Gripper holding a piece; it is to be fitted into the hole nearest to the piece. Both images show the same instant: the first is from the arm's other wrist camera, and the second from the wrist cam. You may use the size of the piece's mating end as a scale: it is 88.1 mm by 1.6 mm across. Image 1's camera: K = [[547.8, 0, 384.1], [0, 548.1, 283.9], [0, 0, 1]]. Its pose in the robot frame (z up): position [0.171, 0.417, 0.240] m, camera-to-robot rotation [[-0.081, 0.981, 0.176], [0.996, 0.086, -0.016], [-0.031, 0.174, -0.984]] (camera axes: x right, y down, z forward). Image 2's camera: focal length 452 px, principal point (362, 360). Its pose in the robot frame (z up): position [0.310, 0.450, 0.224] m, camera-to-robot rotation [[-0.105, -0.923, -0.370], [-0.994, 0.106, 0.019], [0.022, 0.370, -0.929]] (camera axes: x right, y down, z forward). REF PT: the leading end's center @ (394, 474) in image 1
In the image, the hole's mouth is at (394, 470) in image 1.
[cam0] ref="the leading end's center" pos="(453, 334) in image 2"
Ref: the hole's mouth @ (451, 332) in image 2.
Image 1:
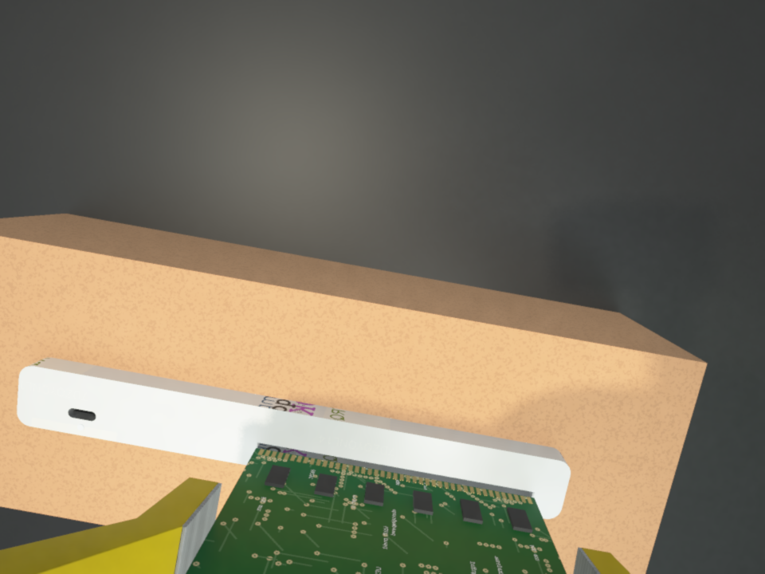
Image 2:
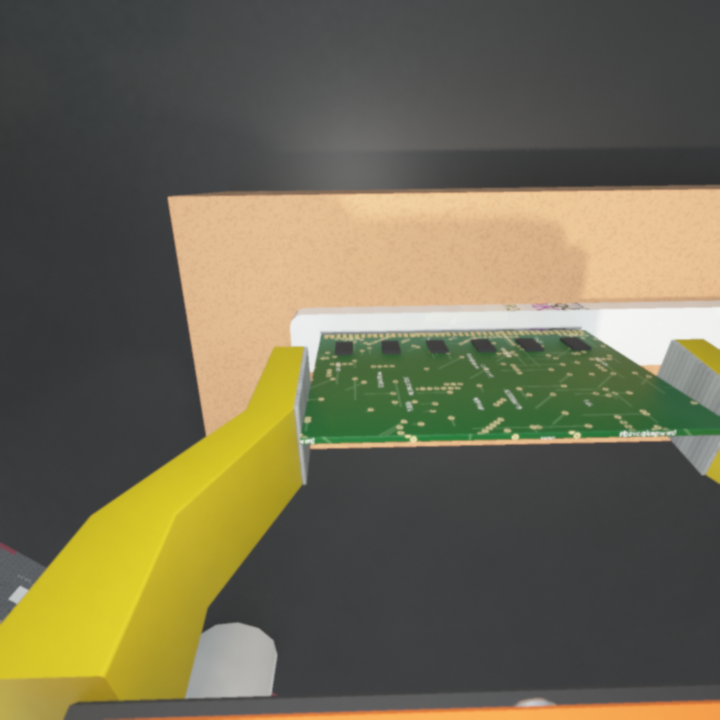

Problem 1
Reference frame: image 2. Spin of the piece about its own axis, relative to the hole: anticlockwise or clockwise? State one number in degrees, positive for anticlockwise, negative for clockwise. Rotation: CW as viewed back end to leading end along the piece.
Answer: 0
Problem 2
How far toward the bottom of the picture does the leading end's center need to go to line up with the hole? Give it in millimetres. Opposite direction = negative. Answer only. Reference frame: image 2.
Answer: 0.1
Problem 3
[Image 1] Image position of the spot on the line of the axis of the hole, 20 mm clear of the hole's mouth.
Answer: (393, 507)
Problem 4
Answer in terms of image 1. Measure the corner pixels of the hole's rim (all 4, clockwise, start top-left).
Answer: (262, 444), (527, 491), (526, 497), (261, 449)
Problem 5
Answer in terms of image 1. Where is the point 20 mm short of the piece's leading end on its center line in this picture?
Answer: (393, 512)
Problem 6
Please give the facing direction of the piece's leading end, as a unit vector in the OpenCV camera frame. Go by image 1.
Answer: [0.03, -0.17, 0.98]
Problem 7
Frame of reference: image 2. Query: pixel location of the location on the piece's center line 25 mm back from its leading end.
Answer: (471, 362)
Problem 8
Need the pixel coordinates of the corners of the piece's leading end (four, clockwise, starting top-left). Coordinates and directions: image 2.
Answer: (327, 334), (578, 329), (577, 334), (327, 339)
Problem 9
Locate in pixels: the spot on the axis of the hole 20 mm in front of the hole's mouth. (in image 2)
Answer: (465, 353)
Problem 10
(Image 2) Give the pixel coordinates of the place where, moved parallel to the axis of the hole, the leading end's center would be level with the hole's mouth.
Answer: (451, 332)
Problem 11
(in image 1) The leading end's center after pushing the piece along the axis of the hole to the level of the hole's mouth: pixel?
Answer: (394, 471)
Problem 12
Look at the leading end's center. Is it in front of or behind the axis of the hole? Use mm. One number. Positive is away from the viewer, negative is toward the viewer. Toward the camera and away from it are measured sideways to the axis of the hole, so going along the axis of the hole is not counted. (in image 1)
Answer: 0.1
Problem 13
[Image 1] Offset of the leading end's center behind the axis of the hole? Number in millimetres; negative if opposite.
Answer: 0.1
